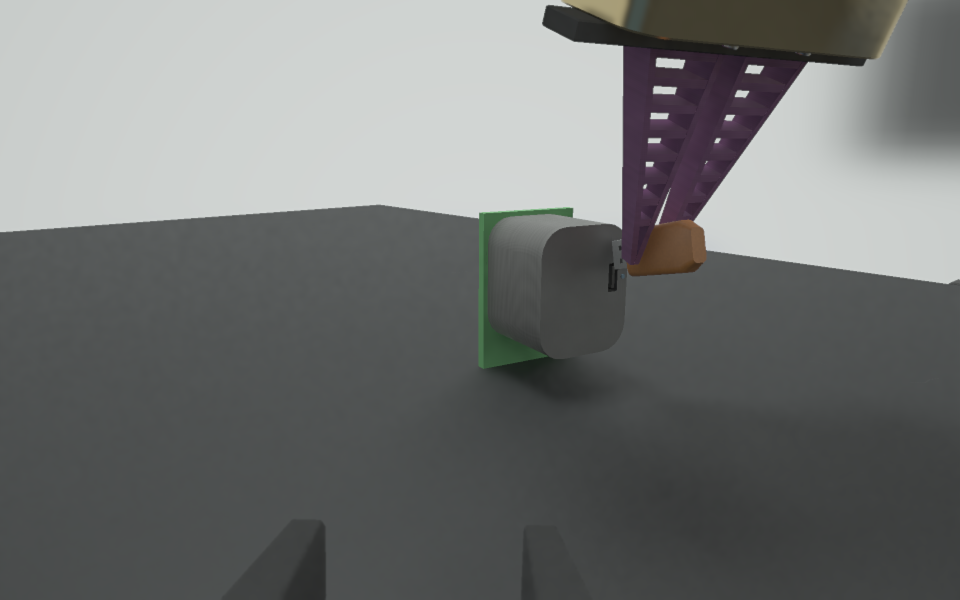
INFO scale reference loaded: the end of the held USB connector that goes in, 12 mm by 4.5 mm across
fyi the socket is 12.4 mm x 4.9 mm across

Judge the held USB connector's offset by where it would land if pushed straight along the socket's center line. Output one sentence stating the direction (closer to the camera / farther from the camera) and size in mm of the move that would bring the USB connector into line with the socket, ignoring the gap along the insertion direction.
Move it 3 mm farther from the camera.
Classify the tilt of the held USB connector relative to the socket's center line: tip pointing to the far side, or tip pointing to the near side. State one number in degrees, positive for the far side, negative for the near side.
+10
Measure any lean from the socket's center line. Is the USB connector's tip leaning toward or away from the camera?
It's leaning away from the camera.
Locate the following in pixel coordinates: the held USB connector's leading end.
[617, 254]
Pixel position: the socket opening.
[612, 277]
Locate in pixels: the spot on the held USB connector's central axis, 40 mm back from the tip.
[680, 247]
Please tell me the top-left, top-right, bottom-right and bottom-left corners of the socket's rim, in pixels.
[609, 263], [618, 262], [616, 291], [607, 292]
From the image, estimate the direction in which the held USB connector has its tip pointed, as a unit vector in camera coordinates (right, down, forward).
[-0.39, 0.01, 0.92]
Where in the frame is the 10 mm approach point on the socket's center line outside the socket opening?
[629, 281]
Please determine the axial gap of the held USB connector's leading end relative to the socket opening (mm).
3 mm
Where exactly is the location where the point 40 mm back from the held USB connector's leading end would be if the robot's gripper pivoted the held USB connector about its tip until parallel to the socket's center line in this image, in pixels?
[689, 271]
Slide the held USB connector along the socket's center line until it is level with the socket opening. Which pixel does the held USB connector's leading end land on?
[612, 253]
